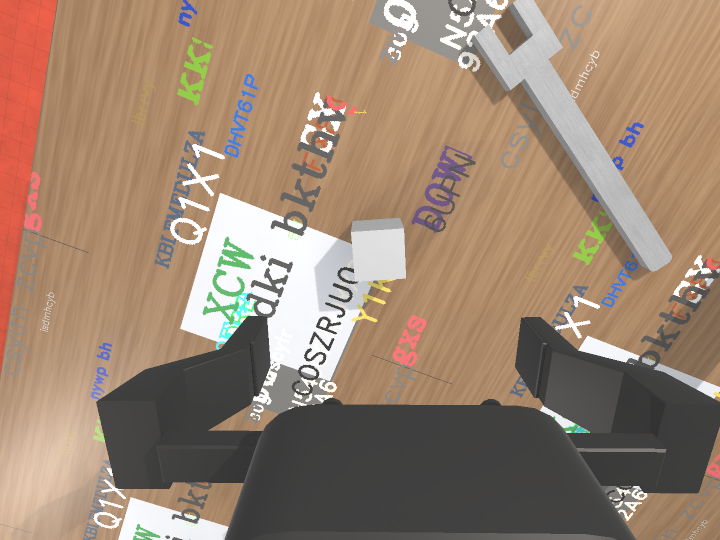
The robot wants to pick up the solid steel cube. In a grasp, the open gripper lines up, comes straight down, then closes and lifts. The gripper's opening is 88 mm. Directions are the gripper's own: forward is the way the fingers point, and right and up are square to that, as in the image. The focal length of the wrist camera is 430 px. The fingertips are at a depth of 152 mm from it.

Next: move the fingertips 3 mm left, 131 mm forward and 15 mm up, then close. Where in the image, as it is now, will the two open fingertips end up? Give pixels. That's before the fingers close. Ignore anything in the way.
(306, 221) and (445, 222)

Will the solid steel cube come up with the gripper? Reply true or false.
true

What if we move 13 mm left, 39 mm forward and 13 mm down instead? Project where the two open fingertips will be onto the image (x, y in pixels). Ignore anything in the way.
(260, 325) and (455, 326)

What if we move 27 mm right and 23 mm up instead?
(343, 280) and (605, 281)

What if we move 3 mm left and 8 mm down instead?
(263, 361) and (507, 362)
